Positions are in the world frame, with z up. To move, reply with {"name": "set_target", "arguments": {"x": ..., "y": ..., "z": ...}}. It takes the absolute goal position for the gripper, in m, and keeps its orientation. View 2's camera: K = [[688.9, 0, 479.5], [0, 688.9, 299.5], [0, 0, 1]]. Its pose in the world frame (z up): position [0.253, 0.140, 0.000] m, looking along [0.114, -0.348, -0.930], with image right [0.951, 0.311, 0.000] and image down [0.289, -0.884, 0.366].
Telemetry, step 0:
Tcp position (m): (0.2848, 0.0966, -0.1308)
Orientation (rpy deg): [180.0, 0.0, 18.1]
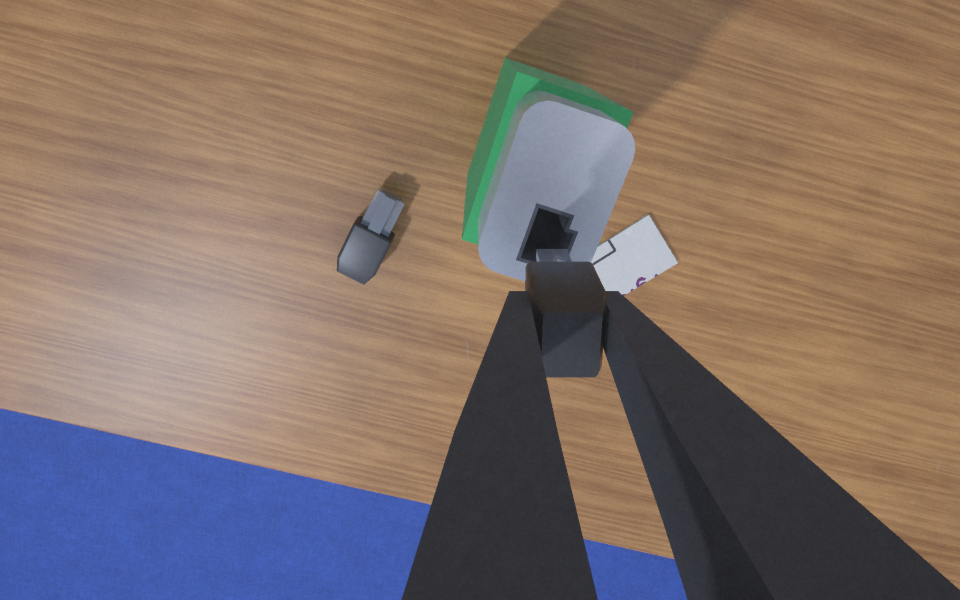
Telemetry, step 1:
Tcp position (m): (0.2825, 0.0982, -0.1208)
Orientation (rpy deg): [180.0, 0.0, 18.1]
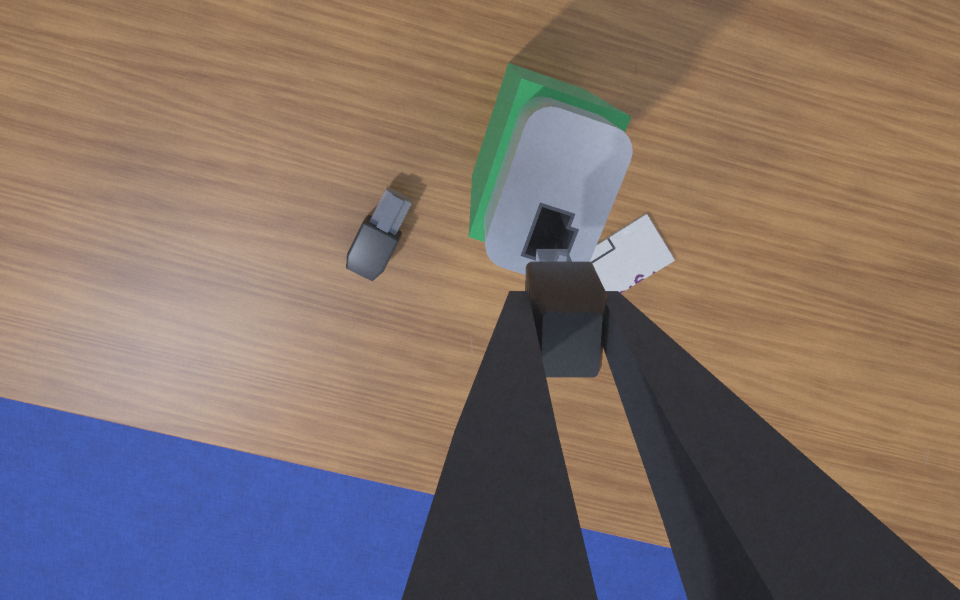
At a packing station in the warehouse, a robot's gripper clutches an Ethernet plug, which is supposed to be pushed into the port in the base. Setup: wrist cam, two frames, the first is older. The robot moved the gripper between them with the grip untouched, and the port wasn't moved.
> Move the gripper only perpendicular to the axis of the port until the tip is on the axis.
{"name": "set_target", "arguments": {"x": 0.2825, "y": 0.1015, "z": -0.1208}}
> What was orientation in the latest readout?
[180.0, 0.0, 18.1]
